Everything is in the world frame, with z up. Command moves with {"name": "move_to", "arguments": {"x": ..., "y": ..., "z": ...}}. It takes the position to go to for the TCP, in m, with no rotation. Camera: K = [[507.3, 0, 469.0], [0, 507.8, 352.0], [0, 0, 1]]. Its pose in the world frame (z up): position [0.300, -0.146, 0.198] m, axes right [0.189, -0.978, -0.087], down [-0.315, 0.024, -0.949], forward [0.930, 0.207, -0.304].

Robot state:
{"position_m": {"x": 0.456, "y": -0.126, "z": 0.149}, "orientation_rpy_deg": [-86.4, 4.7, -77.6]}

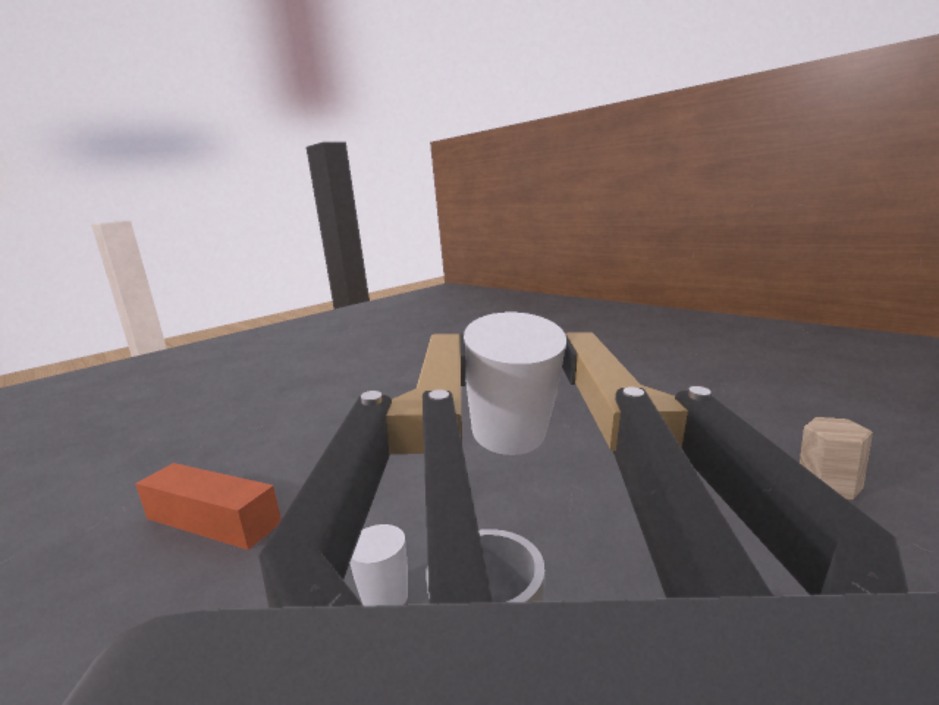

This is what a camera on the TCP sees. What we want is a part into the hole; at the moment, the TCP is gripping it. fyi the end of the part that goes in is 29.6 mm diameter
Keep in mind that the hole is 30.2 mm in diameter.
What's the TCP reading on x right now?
0.456 m
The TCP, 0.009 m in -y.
{"name": "move_to", "arguments": {"x": 0.456, "y": -0.135, "z": 0.149}}
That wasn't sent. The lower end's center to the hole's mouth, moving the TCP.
{"name": "move_to", "arguments": {"x": 0.421, "y": -0.121, "z": 0.120}}
